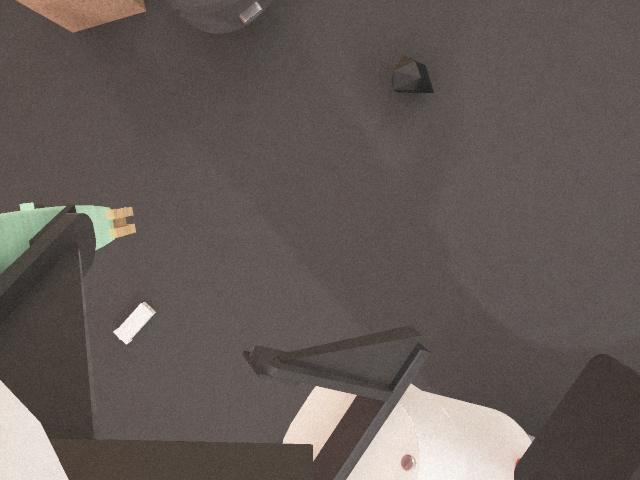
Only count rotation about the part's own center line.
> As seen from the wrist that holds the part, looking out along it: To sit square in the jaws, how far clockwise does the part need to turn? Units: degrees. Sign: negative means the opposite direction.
+7
